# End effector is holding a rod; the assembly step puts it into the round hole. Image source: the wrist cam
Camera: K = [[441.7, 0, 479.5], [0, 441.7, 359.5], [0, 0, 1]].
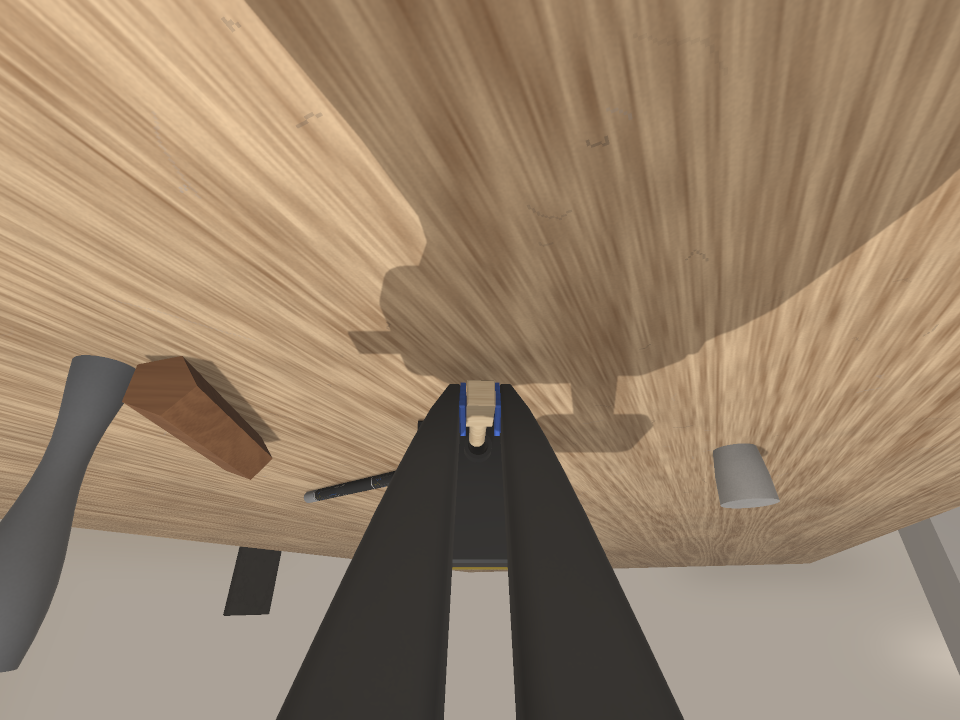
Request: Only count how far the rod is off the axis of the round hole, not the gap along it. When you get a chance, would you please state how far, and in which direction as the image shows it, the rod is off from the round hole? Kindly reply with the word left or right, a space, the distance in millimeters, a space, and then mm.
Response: left 0.8 mm

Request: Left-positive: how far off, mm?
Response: 0.8 mm
